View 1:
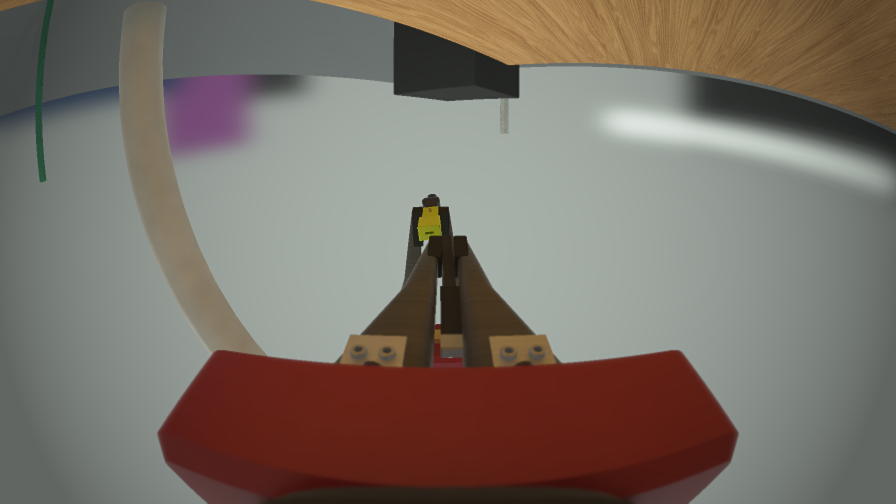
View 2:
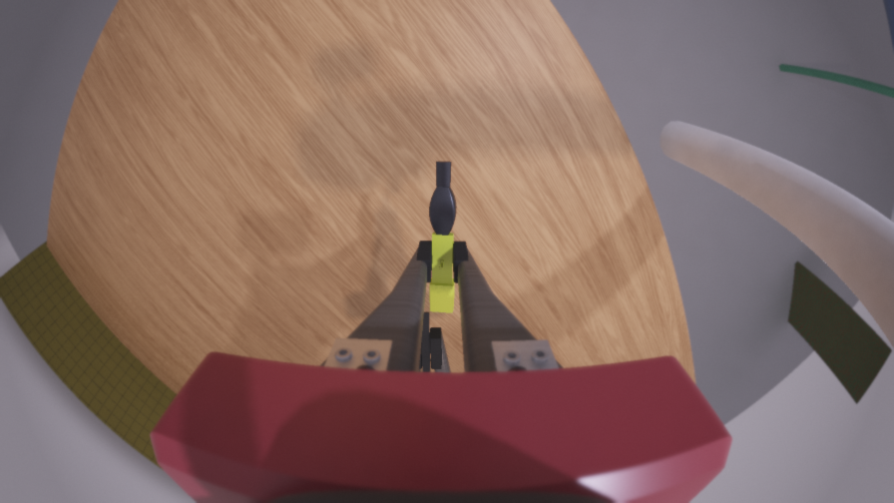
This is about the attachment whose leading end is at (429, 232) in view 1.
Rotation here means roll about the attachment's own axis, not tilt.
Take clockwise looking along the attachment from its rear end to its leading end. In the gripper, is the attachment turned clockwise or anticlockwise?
clockwise
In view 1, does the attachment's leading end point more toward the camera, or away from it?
toward
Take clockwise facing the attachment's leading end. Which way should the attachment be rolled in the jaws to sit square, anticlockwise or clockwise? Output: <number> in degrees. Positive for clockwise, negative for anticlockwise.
+6
